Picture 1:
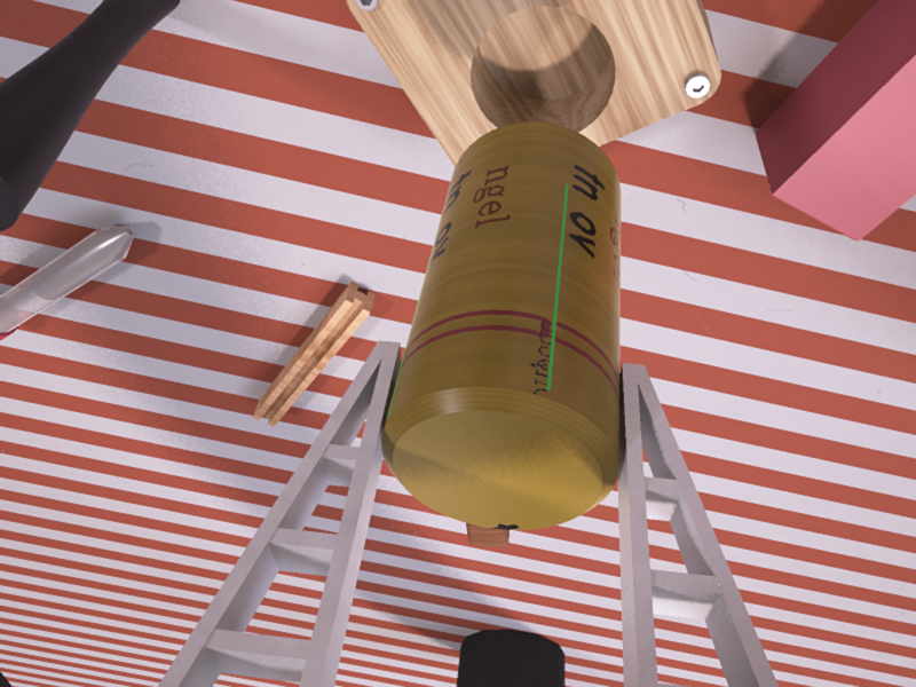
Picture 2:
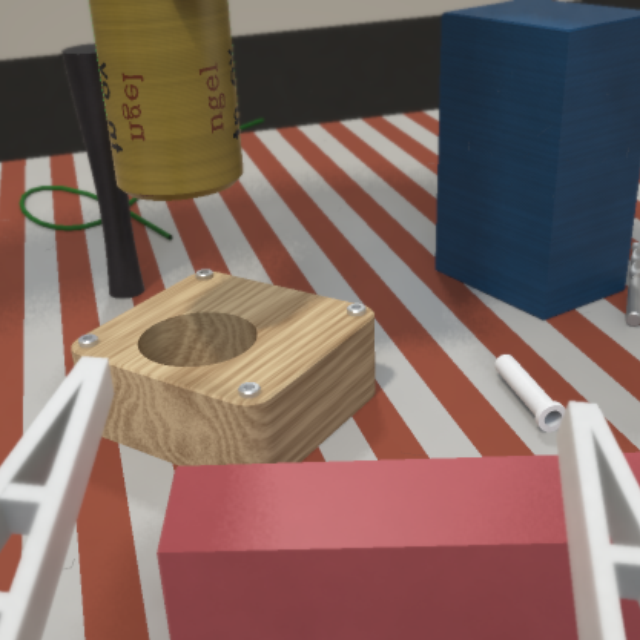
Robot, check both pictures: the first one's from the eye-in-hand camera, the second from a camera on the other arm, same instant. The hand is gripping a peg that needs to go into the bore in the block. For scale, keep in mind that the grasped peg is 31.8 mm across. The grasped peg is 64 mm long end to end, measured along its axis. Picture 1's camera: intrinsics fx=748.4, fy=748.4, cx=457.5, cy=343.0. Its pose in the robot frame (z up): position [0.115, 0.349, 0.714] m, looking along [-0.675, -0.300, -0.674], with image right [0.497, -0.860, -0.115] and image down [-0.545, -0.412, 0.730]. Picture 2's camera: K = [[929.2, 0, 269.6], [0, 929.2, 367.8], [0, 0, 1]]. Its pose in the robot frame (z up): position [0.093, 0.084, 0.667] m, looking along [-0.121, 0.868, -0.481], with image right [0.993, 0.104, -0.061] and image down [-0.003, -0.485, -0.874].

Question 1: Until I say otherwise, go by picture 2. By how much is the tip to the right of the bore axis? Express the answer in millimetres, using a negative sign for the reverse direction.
+0.2

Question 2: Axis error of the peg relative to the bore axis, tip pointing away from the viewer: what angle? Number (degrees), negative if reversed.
-2

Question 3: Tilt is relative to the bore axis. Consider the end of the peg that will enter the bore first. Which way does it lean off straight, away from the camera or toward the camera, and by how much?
Toward the camera, 2°

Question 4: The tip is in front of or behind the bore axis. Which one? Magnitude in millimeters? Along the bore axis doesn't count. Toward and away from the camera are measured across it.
0.3 mm in front

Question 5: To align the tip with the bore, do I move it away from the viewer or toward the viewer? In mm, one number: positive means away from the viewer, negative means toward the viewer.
+0.3

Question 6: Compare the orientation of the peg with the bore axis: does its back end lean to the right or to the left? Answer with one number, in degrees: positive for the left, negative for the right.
+1
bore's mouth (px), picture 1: [542, 78]
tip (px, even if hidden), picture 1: [535, 191]
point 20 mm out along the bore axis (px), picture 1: [538, 125]
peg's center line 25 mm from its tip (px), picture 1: [522, 280]
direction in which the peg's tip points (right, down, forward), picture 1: [0.15, -0.73, 0.67]
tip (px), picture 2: [181, 184]
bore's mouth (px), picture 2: [197, 338]
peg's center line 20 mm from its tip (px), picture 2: [171, 103]
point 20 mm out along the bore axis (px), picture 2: [190, 270]
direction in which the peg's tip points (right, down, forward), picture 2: [0.08, 0.89, 0.45]
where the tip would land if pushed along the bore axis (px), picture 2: [198, 338]
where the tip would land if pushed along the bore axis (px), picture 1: [543, 78]
